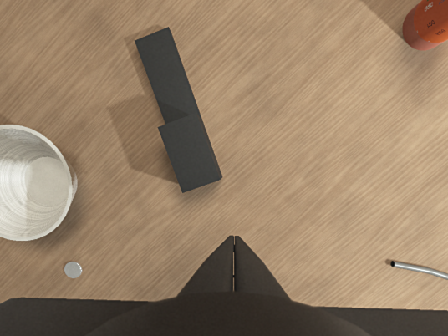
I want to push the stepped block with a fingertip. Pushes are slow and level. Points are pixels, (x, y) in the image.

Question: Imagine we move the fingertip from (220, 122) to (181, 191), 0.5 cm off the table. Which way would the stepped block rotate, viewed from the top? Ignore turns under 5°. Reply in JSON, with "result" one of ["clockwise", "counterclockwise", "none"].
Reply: {"result": "clockwise"}
